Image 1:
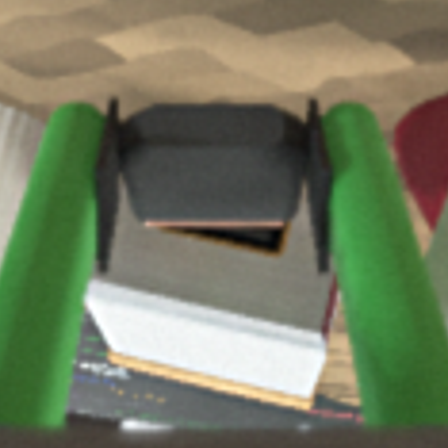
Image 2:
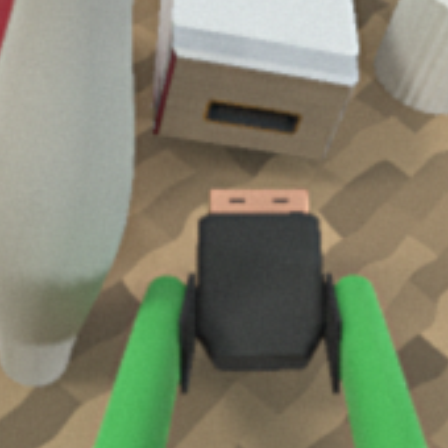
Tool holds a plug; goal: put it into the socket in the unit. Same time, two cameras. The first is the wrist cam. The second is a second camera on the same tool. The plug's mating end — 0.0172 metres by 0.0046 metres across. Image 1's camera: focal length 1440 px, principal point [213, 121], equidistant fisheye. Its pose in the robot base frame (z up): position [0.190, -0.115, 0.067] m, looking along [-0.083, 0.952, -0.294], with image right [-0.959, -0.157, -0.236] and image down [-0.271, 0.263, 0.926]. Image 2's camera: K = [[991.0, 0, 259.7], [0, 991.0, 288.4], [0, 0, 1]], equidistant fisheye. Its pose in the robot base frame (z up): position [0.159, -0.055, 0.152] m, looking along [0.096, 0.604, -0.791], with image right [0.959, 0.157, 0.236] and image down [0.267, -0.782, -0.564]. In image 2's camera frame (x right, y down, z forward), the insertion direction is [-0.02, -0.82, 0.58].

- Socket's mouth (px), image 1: [223, 223]
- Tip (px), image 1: [215, 209]
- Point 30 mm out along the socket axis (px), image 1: [221, 166]
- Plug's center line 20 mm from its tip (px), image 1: [213, 163]
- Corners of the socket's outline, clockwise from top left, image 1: [167, 192], [287, 220], [279, 254], [159, 226]
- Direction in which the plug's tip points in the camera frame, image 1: [0.01, 0.32, 0.95]
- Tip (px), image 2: [258, 196]
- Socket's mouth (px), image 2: [252, 117]
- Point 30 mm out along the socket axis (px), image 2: [254, 238]
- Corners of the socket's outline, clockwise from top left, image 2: [210, 100], [300, 115], [293, 133], [205, 119]
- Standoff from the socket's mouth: 23.9 mm
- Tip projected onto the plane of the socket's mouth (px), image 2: [256, 102]
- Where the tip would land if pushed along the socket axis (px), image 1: [218, 251]
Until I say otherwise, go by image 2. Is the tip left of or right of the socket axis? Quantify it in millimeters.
0.8 mm right
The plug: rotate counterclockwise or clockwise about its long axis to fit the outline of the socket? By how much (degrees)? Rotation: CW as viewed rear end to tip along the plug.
14° clockwise
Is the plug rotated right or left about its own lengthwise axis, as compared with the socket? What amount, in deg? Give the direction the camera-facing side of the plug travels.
14° left
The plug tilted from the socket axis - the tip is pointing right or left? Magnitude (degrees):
0°
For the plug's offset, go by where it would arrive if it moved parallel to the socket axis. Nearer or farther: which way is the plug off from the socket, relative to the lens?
Nearer
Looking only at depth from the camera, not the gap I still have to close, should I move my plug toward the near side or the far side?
Toward the far side.
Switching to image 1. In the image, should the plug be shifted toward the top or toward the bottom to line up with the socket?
Toward the top
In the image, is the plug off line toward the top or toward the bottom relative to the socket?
Toward the bottom
